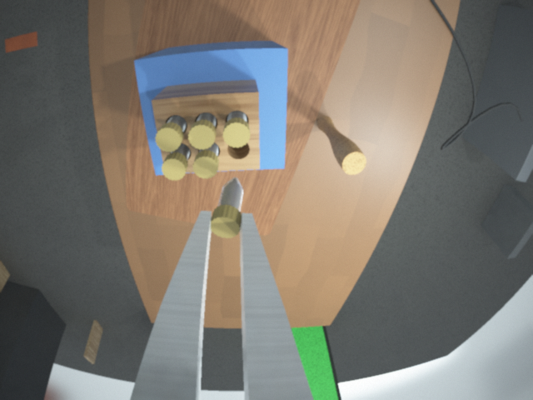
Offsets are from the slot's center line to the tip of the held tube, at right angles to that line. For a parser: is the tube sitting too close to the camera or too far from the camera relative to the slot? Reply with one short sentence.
It is too far from the camera.
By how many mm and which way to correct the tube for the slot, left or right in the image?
2.0 mm right
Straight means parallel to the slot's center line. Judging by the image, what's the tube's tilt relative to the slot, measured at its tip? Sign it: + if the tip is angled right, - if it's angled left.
7°
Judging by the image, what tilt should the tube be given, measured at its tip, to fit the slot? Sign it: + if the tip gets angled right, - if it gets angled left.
-7°
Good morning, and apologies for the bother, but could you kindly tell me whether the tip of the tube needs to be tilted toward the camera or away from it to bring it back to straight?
Away
